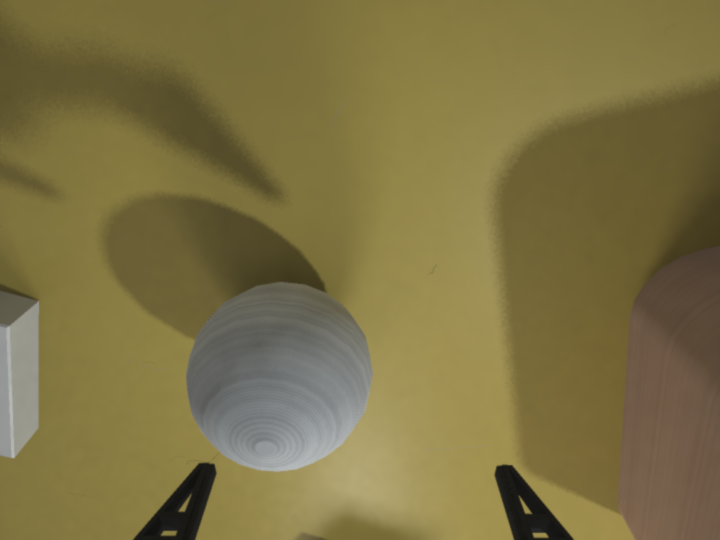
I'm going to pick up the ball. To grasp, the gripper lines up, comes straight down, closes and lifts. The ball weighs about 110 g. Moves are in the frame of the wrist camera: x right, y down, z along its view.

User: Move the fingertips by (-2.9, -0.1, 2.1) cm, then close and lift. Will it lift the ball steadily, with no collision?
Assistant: No

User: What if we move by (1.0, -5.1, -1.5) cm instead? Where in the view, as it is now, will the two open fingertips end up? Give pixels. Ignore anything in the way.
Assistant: (234, 288) and (553, 291)

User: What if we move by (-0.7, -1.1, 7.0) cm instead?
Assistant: (253, 370) and (430, 371)

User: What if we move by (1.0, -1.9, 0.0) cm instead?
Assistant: (252, 398) and (531, 400)

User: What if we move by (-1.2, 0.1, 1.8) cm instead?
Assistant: (197, 443) and (440, 445)

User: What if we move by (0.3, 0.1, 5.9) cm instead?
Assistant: (271, 406) and (459, 407)

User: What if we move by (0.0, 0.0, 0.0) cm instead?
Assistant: (216, 467) and (495, 469)
